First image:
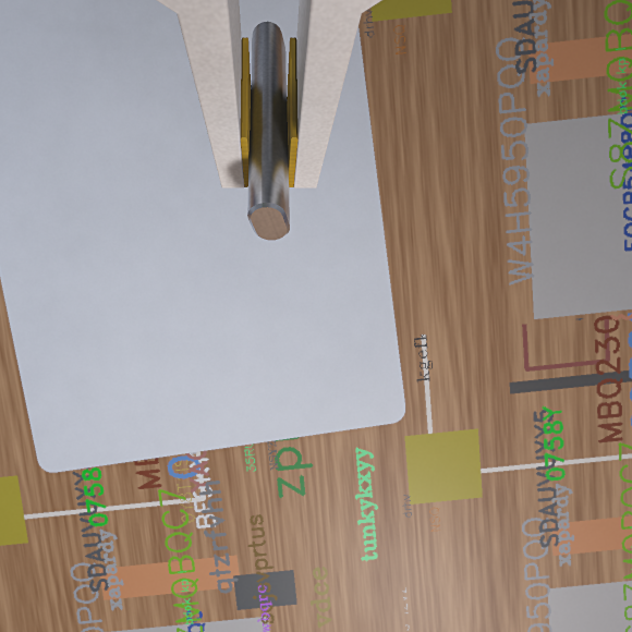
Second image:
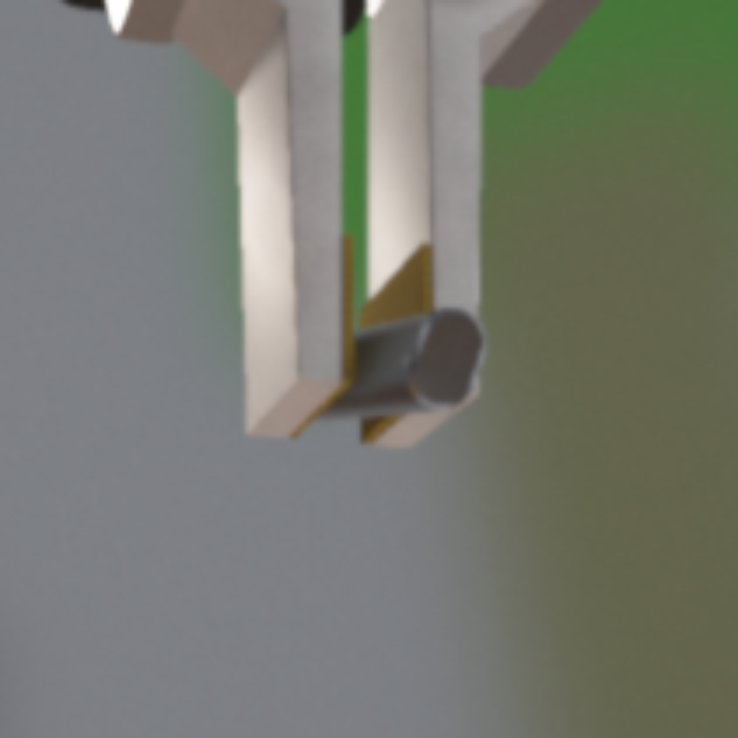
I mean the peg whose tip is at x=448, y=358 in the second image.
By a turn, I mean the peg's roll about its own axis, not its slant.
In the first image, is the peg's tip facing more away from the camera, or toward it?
Away

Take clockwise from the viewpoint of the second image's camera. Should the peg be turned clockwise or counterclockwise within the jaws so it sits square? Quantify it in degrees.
Counterclockwise, 15°

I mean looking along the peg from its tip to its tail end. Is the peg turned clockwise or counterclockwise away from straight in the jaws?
Clockwise

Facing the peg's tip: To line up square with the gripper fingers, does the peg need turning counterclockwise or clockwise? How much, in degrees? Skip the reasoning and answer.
Counterclockwise, 15°
